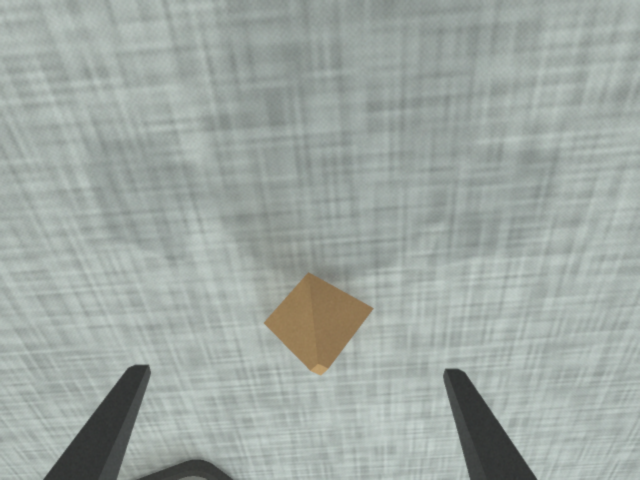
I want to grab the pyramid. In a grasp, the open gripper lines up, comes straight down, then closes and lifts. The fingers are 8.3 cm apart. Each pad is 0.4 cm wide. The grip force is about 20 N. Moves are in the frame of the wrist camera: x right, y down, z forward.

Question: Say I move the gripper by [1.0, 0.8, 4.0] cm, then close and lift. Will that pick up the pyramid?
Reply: No

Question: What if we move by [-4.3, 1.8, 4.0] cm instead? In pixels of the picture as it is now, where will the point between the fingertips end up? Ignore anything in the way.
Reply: [188, 386]

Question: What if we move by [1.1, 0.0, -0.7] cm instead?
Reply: [337, 377]

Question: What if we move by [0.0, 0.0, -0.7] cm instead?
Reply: [297, 377]

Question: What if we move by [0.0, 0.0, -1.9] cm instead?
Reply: [295, 393]

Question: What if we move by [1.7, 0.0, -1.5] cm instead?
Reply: [365, 388]
